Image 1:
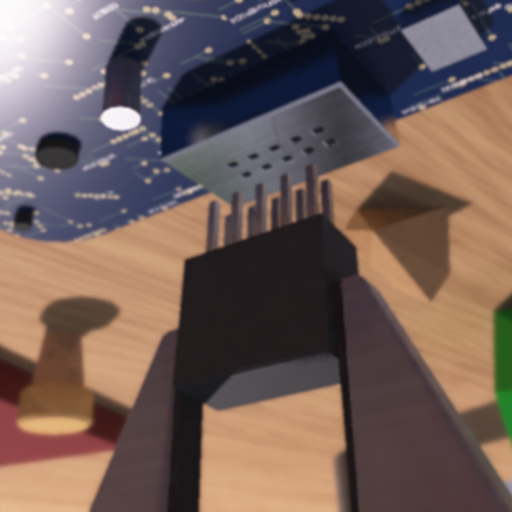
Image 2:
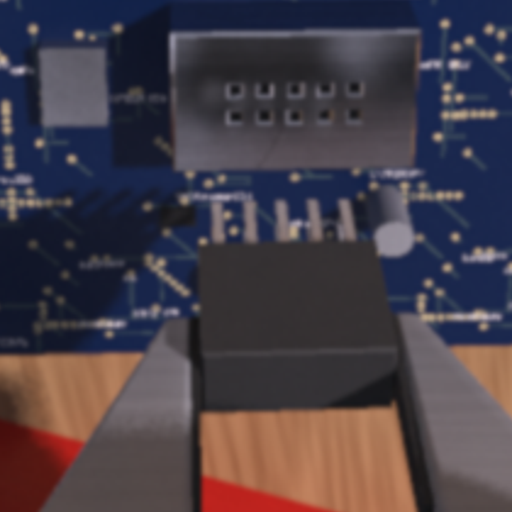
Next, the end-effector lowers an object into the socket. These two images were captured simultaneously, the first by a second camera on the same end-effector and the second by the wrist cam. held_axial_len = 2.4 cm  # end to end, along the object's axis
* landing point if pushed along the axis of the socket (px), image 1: (263, 121)
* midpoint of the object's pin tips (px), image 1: (269, 192)
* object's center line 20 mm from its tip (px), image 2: (295, 354)
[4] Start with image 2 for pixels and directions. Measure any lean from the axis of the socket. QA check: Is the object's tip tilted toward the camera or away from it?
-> The tip is tilted 7.3° toward the camera.
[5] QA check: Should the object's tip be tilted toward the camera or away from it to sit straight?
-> The tip should be tilted 7.3° away from the camera.
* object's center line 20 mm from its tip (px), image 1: (268, 349)
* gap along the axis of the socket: 11 mm
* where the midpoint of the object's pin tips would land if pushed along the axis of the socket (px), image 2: (273, 166)
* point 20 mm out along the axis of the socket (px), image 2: (310, 197)
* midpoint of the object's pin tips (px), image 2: (280, 216)
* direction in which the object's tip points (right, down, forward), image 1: [0.02, -0.74, 0.67]
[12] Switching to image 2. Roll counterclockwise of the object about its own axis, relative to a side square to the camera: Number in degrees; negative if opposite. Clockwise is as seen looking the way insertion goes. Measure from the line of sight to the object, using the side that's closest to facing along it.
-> -6.4
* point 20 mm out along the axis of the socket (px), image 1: (293, 290)
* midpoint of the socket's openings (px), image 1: (280, 154)
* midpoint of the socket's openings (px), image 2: (295, 103)
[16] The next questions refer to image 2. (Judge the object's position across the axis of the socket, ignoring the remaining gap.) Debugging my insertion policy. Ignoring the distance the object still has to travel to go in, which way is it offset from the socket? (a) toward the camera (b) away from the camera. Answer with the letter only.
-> b
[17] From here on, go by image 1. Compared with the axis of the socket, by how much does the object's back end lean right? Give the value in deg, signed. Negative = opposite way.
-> -3.9
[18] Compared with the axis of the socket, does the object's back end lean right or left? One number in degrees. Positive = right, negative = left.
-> -3.9
